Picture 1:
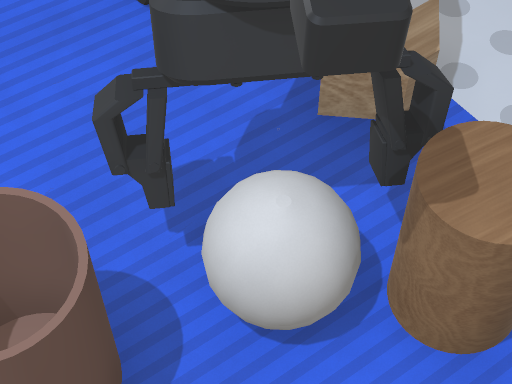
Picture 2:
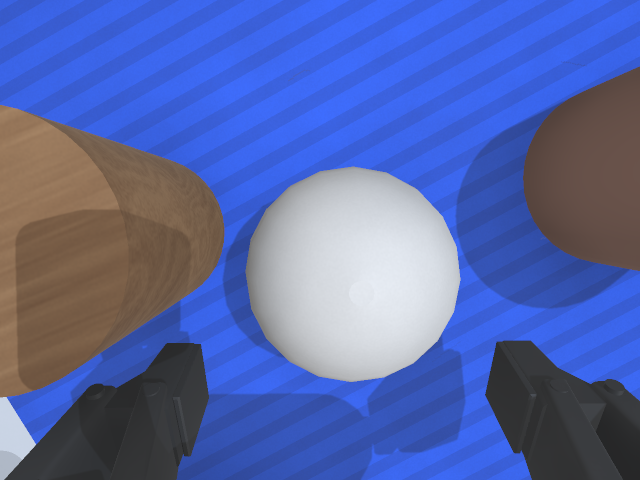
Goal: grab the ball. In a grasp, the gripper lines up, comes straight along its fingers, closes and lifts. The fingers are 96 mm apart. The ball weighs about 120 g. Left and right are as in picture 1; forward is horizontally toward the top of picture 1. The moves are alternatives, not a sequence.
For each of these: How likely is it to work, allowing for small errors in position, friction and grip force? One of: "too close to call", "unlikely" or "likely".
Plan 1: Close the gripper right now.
unlikely
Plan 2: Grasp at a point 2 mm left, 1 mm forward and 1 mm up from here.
unlikely
